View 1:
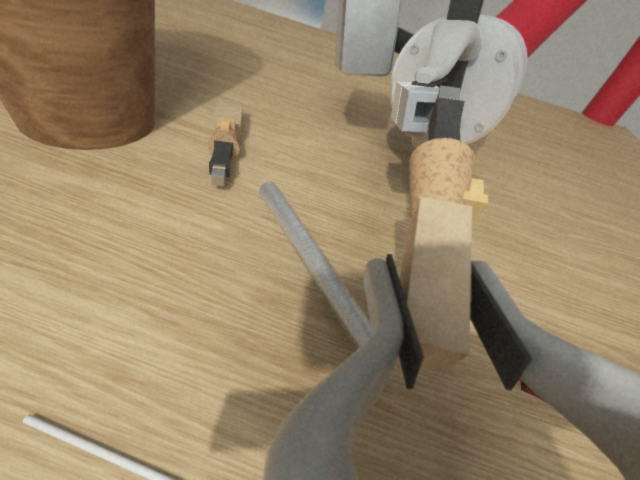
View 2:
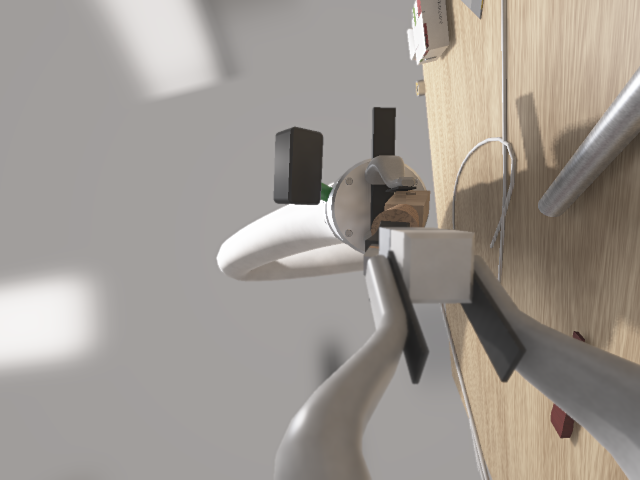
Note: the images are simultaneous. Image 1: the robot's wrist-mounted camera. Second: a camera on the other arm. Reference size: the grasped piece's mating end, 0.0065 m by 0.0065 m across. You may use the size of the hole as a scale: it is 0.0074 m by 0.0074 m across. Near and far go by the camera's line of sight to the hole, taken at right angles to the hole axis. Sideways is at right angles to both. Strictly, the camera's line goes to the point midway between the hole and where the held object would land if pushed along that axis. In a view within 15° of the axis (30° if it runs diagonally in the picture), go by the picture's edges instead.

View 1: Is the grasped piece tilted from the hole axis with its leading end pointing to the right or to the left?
Right
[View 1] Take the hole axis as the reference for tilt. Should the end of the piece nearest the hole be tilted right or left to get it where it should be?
left
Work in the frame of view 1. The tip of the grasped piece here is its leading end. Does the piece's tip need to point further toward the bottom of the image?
Yes
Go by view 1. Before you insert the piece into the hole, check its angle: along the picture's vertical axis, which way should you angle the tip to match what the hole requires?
Down
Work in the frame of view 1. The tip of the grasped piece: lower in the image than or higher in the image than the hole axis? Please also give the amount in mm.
Higher, 7.2 mm
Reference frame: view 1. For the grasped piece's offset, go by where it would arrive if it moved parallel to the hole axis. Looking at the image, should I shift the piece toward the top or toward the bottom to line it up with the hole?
Shift it toward the bottom of the image.
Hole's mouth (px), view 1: (424, 112)
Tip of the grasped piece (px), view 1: (447, 95)
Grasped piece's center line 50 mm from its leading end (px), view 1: (437, 206)
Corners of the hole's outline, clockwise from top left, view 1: (417, 102), (436, 102), (432, 123), (413, 122)
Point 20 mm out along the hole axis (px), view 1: (441, 127)
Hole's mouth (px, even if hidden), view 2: (405, 253)
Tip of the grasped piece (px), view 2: (373, 266)
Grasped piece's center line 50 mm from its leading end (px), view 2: (401, 221)
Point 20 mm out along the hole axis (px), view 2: (387, 246)
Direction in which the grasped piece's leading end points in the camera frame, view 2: [-0.37, 0.32, -0.87]
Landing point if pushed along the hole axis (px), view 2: (378, 270)
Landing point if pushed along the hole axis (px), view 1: (441, 92)
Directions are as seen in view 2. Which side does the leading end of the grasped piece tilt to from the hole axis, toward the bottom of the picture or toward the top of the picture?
Down
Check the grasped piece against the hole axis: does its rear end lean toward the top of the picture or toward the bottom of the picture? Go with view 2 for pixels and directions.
Up
